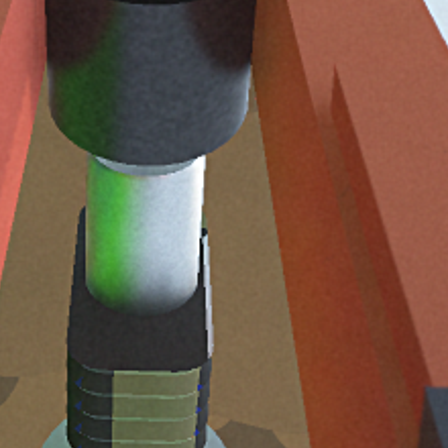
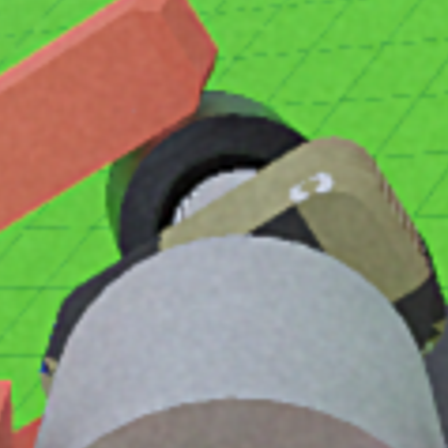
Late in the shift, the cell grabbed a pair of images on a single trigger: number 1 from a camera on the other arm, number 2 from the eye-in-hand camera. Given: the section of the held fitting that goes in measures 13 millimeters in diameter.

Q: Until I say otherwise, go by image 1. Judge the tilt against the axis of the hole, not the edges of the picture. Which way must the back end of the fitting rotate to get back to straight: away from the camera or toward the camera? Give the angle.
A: Away from the camera, 8°
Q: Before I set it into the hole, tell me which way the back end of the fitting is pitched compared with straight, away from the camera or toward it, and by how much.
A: Toward the camera by 8°
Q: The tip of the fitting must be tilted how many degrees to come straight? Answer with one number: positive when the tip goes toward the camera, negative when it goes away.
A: +8°
